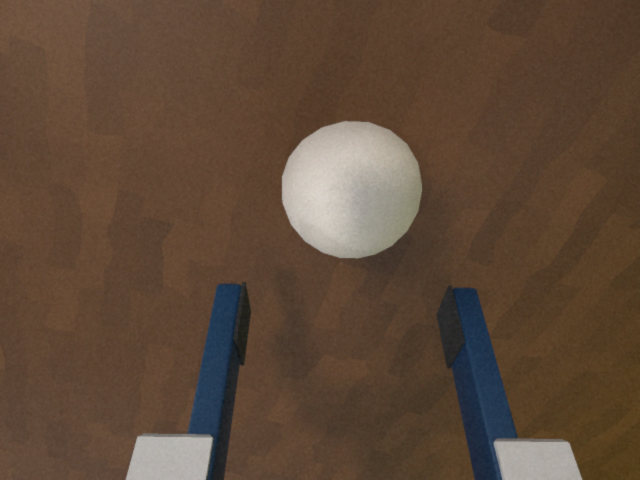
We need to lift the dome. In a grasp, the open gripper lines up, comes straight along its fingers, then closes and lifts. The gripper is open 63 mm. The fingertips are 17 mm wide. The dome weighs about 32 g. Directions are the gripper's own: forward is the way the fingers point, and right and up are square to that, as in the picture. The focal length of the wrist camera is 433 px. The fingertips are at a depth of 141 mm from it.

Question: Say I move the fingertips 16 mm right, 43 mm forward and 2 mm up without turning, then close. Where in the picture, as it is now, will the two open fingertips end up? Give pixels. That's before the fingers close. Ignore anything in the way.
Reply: (301, 202) and (463, 205)

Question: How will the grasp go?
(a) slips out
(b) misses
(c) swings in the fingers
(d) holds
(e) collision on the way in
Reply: e
